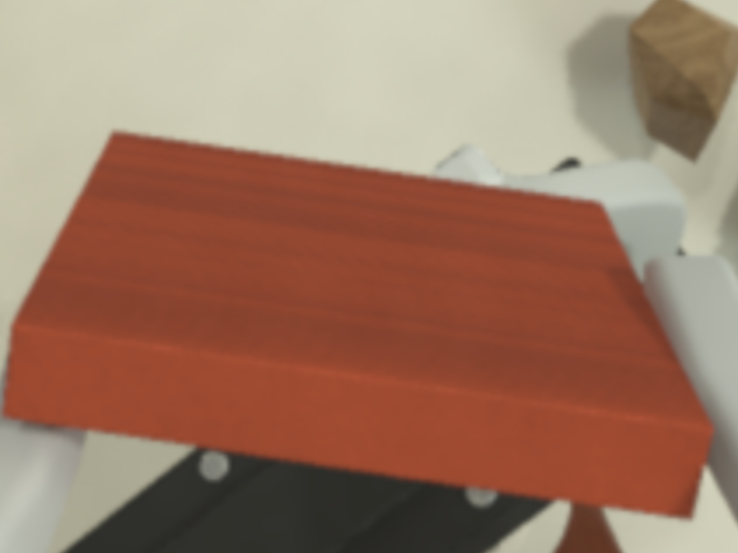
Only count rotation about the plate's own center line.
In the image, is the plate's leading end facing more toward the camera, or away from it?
Away

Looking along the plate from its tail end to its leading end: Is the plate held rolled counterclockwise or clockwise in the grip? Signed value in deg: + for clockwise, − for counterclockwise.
12

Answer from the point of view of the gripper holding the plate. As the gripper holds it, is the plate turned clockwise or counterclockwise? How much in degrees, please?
Clockwise, 12°
